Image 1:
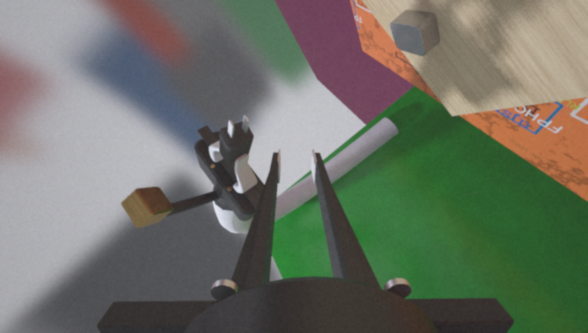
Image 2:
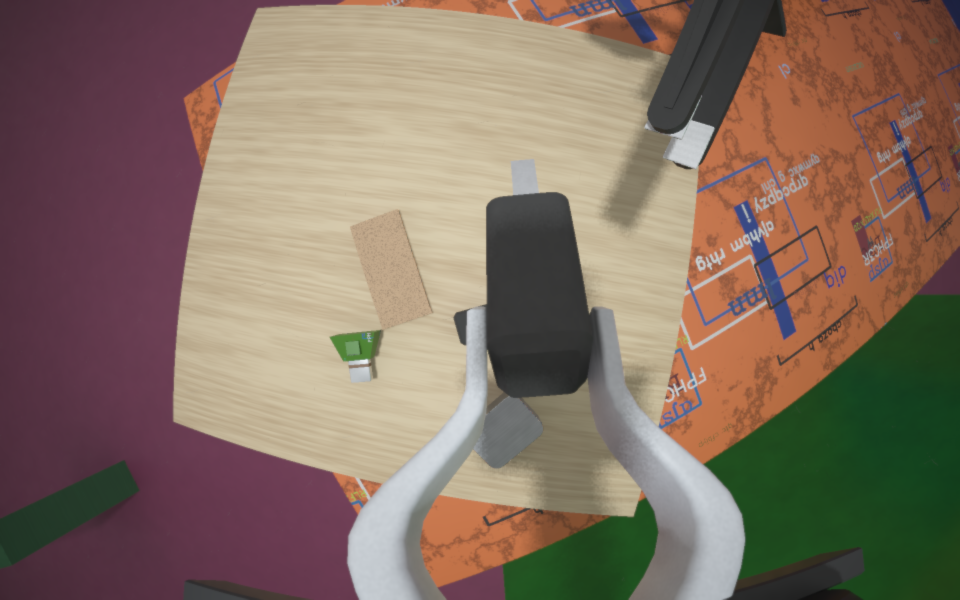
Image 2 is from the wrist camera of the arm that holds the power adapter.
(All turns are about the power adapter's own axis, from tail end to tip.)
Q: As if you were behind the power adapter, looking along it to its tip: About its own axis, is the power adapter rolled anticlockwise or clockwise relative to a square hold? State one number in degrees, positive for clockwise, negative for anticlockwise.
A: -8
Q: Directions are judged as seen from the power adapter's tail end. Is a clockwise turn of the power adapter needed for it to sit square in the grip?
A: yes
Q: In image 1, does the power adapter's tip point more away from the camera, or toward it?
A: toward
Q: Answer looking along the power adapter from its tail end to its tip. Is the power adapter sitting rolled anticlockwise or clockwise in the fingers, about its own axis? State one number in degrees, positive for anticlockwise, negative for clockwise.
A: 8
